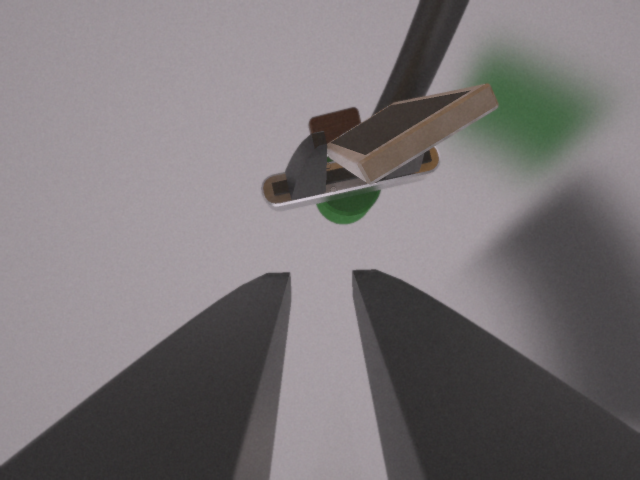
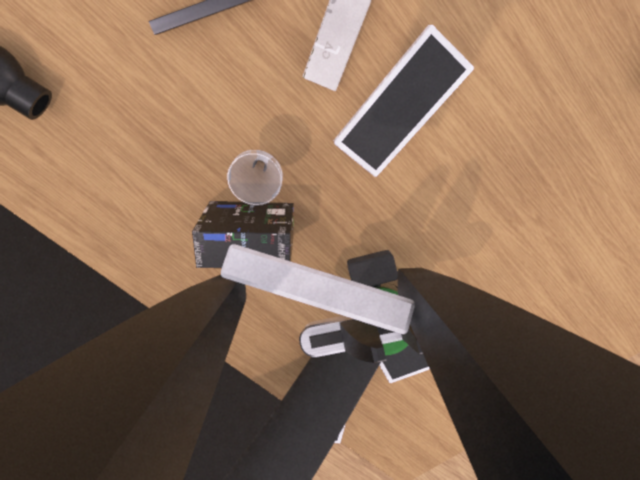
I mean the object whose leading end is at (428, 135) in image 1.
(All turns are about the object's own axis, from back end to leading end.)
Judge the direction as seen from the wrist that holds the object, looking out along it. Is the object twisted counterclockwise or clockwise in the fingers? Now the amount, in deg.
19 degrees clockwise
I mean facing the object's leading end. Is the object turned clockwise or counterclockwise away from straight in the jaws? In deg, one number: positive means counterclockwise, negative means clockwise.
19
